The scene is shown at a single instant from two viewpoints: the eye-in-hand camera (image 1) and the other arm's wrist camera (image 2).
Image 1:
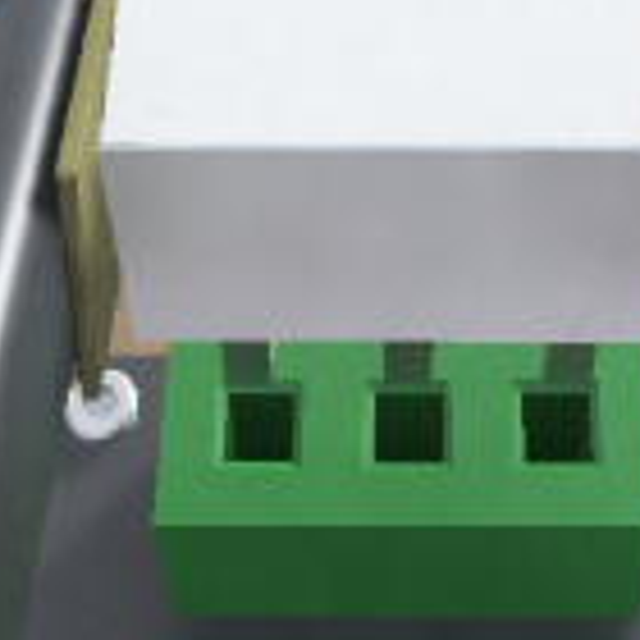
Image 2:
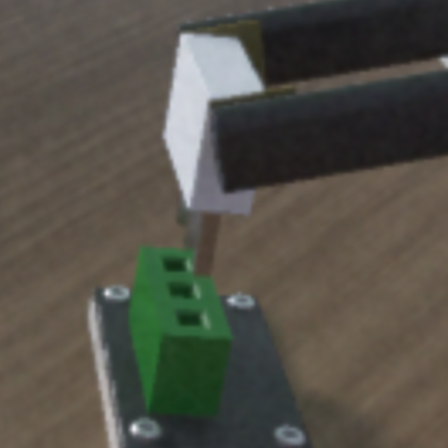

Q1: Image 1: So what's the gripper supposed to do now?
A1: It's lined up and straight, so slide it straight in.
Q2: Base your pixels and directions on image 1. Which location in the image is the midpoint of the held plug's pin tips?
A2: (408, 363)
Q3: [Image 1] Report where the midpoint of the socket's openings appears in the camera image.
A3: (408, 423)
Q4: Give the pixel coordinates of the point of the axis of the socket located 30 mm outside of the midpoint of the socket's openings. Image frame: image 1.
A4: (408, 242)
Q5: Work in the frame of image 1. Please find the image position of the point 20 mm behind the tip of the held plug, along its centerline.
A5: (409, 236)
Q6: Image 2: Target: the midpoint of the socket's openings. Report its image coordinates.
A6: (183, 290)
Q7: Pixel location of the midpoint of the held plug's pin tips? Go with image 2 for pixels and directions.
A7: (192, 246)
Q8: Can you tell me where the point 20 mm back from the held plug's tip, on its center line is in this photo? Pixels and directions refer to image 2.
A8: (206, 165)
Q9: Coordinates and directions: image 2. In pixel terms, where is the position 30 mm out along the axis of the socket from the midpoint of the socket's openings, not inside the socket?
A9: (204, 171)
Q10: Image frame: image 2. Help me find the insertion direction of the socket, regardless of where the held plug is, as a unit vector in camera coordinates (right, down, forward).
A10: [-0.14, 0.91, 0.40]
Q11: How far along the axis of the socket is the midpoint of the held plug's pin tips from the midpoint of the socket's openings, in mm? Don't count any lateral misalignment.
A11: 11.3 mm
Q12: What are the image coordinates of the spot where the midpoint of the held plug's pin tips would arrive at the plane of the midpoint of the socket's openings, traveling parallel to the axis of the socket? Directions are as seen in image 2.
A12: (184, 290)
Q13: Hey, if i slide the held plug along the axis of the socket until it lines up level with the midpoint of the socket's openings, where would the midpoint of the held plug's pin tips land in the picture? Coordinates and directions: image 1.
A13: (407, 425)
